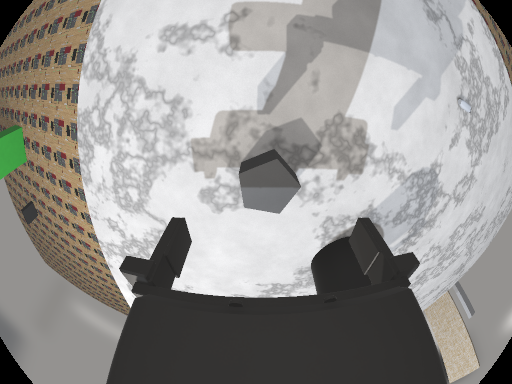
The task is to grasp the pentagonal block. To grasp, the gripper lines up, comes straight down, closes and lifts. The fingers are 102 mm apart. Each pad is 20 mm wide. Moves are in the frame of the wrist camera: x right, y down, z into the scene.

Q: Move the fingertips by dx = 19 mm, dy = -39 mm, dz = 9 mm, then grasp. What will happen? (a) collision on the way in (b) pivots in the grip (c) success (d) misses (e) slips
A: d

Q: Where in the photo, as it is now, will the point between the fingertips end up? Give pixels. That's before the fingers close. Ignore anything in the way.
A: [302, 168]

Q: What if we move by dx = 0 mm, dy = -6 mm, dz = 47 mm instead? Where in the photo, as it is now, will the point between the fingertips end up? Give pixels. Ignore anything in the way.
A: [268, 212]

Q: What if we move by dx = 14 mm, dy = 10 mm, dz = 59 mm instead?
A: [282, 229]

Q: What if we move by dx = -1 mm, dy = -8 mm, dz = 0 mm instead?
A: [273, 218]
